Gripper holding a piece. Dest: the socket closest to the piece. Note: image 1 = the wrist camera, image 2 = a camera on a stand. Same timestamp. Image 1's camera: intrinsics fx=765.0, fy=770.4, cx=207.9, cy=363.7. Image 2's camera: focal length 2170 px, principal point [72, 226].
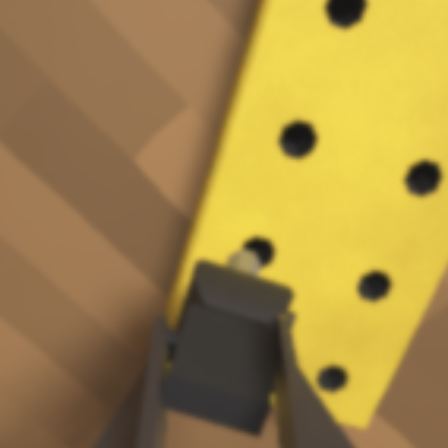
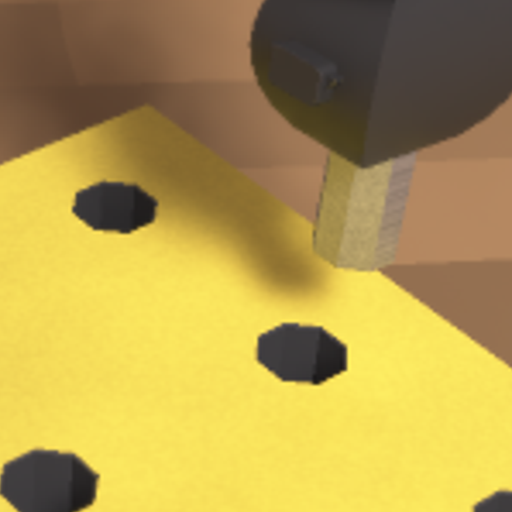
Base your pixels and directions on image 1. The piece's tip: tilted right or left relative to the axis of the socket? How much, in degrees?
right, 7 degrees
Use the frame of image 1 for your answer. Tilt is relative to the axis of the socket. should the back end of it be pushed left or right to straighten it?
right
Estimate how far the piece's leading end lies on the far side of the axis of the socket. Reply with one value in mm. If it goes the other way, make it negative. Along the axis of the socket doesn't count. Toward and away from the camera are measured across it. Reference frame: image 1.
-2.5
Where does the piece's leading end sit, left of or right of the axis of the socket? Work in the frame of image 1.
left
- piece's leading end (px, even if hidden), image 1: [242, 265]
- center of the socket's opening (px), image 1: [257, 253]
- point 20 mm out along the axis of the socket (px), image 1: [262, 287]
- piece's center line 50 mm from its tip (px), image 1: [220, 377]
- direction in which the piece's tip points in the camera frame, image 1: [0.12, -0.53, 0.84]
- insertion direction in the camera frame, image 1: [0.00, -0.52, 0.85]
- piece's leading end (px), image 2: [352, 250]
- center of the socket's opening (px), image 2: [301, 353]
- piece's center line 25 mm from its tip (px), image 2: [397, 25]
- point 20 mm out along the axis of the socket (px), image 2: [324, 196]
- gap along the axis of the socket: 11.6 mm
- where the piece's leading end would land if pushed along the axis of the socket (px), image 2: [338, 338]
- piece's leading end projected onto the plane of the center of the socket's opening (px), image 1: [241, 246]
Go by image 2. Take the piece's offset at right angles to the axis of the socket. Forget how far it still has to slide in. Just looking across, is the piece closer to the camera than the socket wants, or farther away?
farther away
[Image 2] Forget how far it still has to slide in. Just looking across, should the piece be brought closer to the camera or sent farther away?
closer
